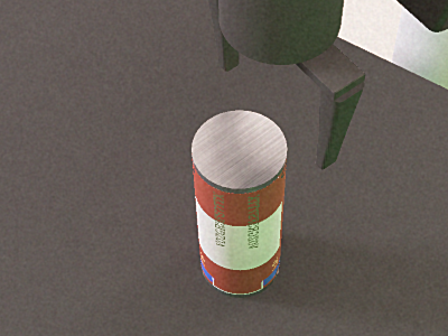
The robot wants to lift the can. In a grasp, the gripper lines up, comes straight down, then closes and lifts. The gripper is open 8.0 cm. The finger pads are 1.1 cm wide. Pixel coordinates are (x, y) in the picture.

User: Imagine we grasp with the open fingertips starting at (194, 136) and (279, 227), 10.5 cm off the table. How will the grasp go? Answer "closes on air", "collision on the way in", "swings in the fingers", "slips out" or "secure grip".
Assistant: secure grip
